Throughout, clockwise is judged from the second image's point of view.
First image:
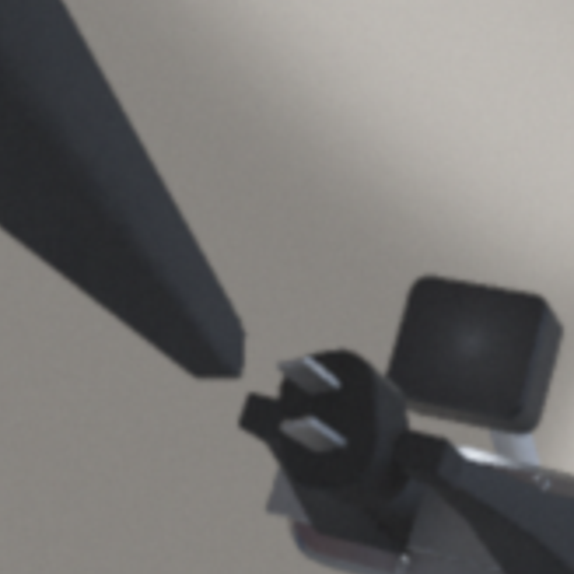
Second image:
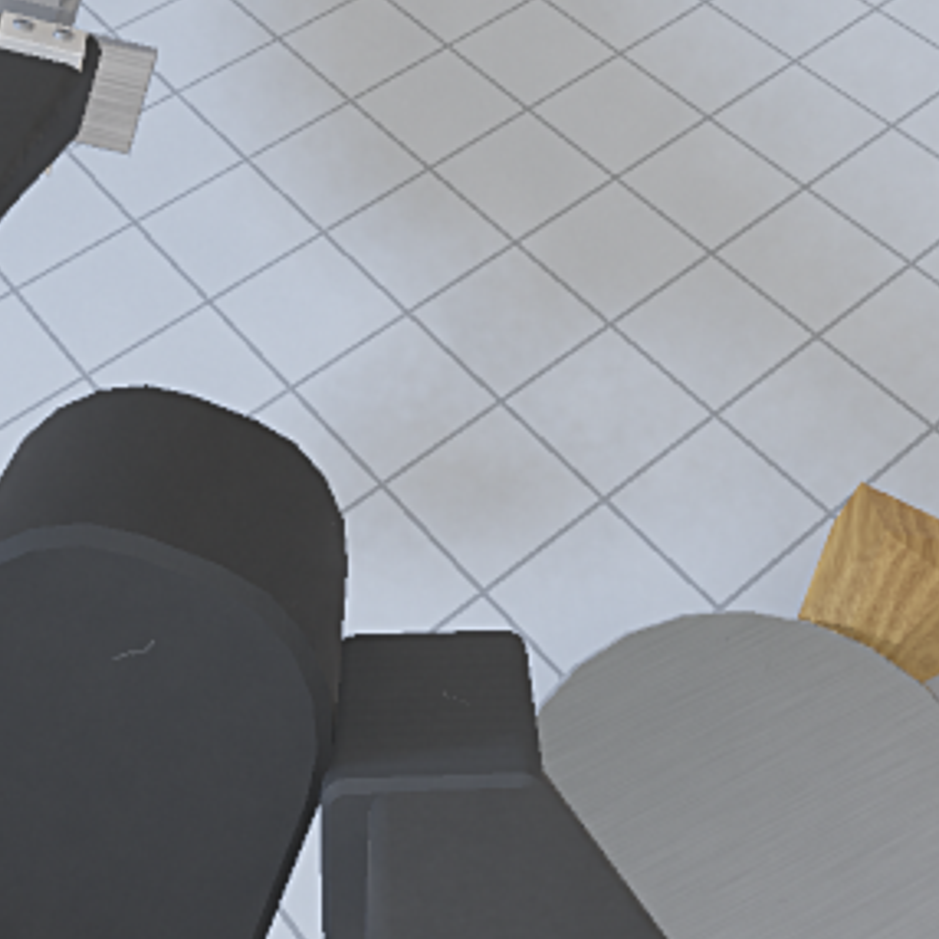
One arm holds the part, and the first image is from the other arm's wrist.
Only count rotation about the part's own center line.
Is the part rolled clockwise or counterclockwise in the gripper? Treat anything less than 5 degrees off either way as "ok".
Clockwise
